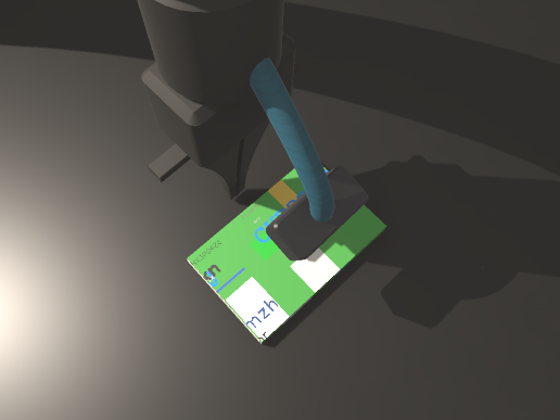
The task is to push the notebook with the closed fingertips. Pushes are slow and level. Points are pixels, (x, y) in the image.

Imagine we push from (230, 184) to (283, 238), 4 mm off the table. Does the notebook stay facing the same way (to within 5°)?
Yes
